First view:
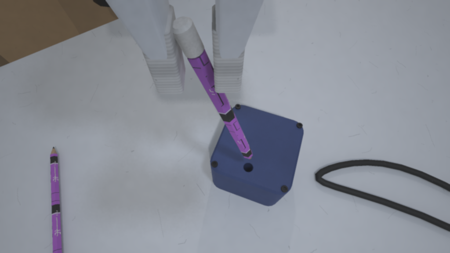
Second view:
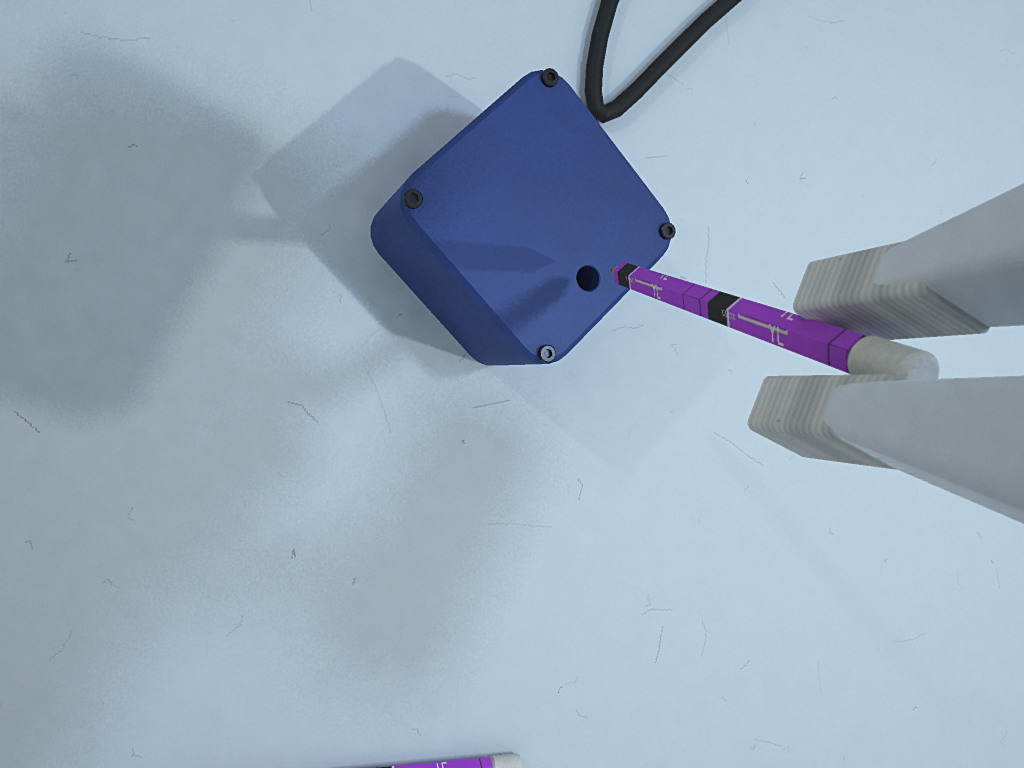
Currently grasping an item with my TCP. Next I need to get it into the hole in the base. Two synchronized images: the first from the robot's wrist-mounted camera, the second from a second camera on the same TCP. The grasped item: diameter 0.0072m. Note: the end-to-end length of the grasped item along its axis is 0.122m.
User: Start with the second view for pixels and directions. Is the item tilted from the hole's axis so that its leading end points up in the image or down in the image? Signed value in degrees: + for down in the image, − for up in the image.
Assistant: -12.1
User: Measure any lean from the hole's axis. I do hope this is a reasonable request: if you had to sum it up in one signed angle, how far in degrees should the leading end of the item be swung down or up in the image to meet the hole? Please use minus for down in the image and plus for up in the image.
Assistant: -12.1°
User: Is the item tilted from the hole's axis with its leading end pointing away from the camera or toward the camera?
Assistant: away
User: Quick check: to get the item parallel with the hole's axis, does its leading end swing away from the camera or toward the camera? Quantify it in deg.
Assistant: 10.4 degrees toward
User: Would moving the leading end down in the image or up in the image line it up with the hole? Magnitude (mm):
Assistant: 0.5 mm down
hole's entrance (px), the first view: (248,167)
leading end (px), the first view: (250,158)
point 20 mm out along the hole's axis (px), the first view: (250,158)
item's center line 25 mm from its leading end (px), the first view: (243,146)
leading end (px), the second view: (611,270)
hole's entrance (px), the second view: (588,278)
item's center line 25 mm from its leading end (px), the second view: (645,281)
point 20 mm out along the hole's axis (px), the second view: (619,270)
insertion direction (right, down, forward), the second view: [-0.35, -0.01, 0.94]
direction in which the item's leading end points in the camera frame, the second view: [-0.23, -0.26, 0.94]
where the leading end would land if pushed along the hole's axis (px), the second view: (586,277)
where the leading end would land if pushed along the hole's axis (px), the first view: (248,166)
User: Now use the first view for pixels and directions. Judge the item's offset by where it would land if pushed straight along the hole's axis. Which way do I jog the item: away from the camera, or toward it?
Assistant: toward
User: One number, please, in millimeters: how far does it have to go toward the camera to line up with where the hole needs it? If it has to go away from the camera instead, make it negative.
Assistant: +0.8 mm
